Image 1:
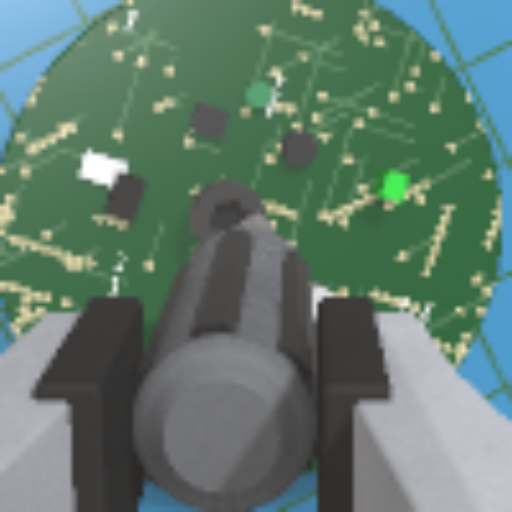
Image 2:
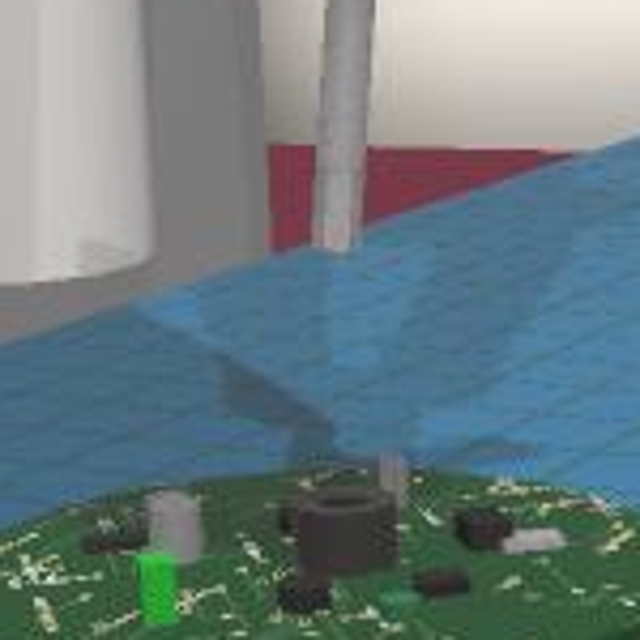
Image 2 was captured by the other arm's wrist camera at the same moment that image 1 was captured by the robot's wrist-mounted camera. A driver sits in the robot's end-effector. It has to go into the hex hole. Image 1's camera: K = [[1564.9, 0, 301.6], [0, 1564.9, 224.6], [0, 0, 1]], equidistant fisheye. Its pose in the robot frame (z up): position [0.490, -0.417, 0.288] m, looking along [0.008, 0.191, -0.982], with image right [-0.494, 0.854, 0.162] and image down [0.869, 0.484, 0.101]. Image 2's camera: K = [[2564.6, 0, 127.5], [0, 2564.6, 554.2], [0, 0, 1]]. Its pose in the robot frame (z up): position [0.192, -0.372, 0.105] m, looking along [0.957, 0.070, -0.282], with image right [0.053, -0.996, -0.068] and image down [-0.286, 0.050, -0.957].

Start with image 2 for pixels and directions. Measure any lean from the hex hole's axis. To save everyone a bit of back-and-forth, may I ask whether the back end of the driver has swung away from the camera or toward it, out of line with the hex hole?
Away

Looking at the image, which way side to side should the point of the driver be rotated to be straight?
Right

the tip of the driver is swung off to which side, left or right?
left

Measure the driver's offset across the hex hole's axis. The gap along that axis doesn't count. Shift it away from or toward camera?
Away

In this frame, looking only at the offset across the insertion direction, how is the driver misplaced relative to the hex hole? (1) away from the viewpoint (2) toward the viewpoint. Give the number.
2

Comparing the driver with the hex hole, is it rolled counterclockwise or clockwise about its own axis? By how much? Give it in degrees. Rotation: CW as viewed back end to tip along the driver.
Can't tell exactly from this view: somewhere between 8° counterclockwise and 43° counterclockwise. A closer look or another angle would help.
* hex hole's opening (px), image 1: (230, 220)
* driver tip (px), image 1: (256, 231)
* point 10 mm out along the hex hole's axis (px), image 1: (237, 226)
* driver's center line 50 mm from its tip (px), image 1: (244, 300)
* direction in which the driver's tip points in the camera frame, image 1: [0.00, -0.16, 0.99]
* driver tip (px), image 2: (334, 253)
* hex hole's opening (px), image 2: (344, 499)
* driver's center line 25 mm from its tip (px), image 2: (348, 39)
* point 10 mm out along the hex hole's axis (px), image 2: (340, 420)
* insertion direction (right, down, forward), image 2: [0.07, 0.96, 0.28]
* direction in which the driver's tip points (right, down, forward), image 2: [-0.05, 0.99, 0.16]
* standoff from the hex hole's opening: 0.0309 m
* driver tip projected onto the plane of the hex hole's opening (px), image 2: (346, 502)
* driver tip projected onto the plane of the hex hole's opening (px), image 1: (232, 212)
